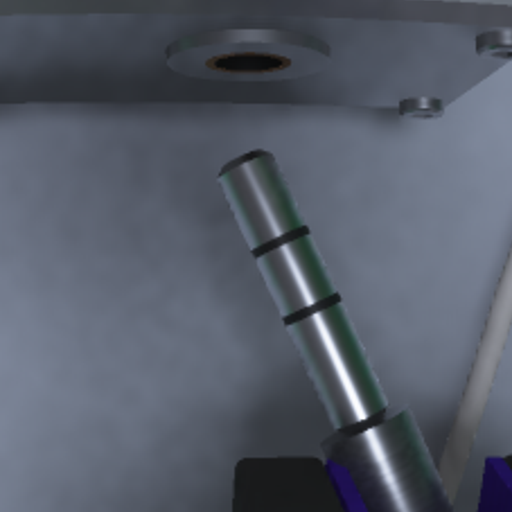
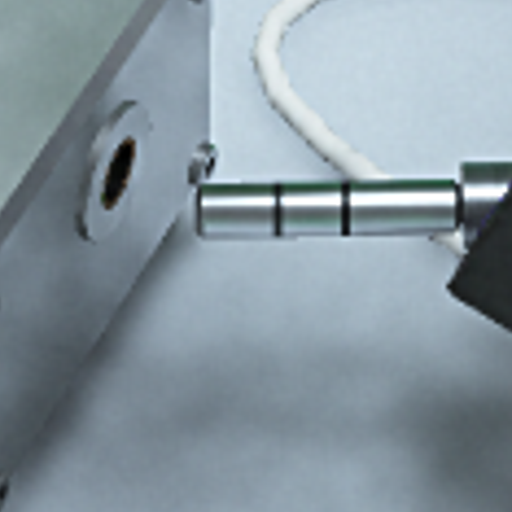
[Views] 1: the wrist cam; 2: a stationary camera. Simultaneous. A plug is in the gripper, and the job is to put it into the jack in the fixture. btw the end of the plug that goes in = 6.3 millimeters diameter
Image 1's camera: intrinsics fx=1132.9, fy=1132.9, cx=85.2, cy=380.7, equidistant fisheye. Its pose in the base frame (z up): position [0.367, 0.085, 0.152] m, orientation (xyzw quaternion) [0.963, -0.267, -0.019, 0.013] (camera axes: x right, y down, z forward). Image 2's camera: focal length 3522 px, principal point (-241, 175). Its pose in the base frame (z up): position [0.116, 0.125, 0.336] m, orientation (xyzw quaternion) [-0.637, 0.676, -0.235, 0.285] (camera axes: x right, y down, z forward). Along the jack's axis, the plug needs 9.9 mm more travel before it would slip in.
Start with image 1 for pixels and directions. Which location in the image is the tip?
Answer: (241, 158)
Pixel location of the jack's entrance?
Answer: (248, 63)
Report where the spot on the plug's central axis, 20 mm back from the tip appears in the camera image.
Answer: (324, 335)
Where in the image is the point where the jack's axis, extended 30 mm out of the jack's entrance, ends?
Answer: (251, 354)
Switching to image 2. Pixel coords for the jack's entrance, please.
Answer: (118, 173)
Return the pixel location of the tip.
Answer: (194, 211)
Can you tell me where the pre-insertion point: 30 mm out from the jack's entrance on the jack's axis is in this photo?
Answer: (361, 256)
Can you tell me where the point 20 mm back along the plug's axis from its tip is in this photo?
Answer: (372, 208)
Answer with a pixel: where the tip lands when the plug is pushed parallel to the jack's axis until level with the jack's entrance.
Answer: (115, 184)
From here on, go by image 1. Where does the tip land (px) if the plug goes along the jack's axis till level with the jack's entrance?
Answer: (239, 65)
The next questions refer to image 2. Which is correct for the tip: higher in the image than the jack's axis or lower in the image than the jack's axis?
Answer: Lower
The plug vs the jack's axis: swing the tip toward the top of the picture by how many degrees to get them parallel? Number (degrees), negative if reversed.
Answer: 20.1
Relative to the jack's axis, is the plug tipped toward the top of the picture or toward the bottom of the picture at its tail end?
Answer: Up
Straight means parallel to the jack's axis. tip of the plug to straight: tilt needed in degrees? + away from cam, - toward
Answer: +15.1°
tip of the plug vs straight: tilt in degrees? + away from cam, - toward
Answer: -15.1°
